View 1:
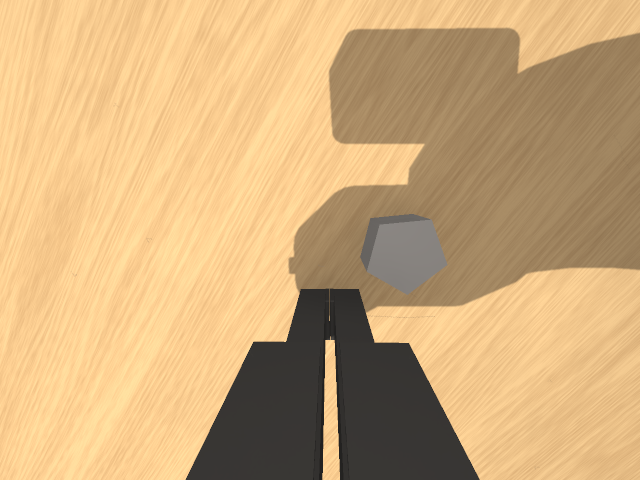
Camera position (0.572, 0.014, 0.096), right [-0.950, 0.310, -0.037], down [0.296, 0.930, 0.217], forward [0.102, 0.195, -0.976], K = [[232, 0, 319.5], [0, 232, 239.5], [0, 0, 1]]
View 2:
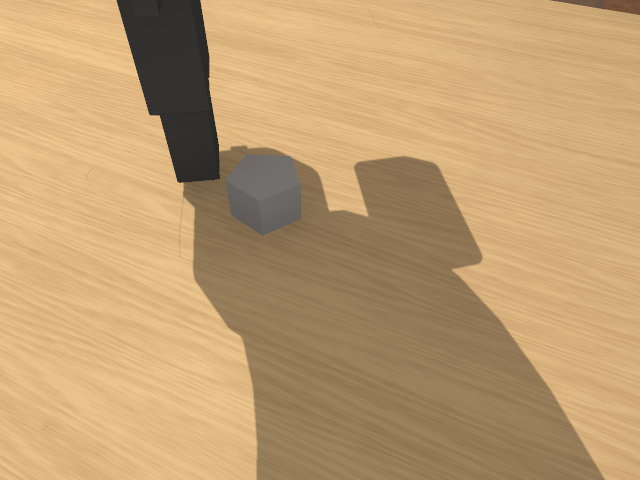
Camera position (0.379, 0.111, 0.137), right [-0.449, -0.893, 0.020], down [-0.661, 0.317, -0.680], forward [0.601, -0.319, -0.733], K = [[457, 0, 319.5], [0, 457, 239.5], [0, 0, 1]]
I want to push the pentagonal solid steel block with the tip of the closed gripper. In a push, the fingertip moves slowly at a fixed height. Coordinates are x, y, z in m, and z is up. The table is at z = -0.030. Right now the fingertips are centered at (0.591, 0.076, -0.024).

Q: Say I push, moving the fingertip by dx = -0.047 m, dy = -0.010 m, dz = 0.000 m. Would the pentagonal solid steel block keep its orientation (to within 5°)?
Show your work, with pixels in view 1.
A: The push goes from (329, 306) to (407, 266).
In view 1, it goes mostly right.
The center of mass is at (398, 249). Projected to the push's height, it's at (395, 246).
The push's line passes below the center of mass.
Pushing right, below the center of mass, turns it counterclockwise.
Answer: No.
